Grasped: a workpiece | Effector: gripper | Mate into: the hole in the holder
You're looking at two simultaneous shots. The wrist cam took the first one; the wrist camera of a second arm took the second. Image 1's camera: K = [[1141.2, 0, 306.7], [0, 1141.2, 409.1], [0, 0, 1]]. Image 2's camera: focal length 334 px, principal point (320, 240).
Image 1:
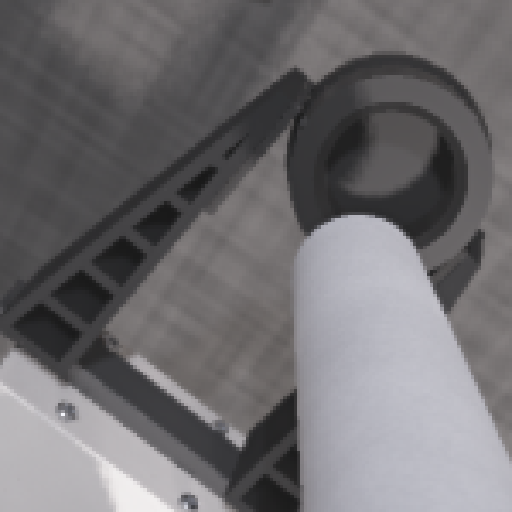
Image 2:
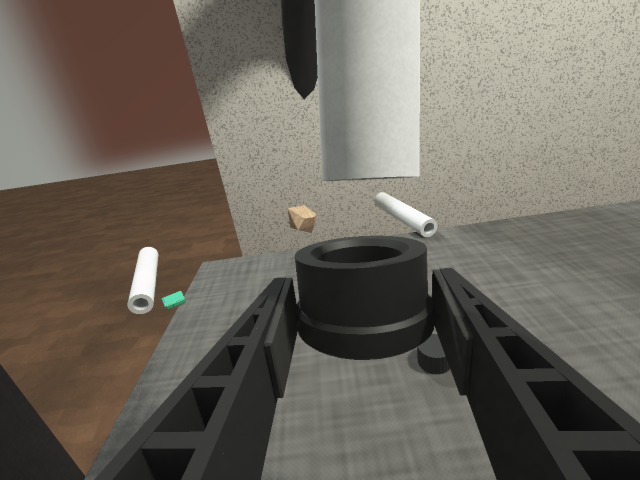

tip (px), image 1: (356, 280)
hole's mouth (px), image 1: (390, 180)
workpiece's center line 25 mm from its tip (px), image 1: (367, 326)
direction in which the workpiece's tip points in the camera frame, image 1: [-0.03, -0.39, 0.92]
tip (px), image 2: (369, 178)
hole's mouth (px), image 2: (358, 249)
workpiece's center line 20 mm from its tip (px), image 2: (367, 90)
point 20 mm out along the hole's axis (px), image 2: (354, 180)
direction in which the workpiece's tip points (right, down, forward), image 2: [0.04, 0.99, 0.16]
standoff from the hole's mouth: 20.5 mm
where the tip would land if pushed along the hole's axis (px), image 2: (374, 261)
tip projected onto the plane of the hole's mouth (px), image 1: (356, 248)

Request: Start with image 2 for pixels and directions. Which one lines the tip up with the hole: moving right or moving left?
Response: left

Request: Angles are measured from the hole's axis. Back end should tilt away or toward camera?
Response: toward

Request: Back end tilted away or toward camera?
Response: away

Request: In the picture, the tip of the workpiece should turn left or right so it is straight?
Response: right

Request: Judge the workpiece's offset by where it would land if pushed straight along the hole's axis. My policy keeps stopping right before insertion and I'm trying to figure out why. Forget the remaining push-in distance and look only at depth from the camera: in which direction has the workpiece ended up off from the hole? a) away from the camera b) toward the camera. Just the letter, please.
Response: b

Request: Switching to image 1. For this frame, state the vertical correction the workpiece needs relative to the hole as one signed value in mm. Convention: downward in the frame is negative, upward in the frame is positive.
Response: +12.9 mm

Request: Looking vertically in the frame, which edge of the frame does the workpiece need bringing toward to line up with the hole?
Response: The top edge

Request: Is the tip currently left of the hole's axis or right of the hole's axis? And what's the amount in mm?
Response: left, 6.0 mm

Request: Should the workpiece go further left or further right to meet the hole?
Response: right
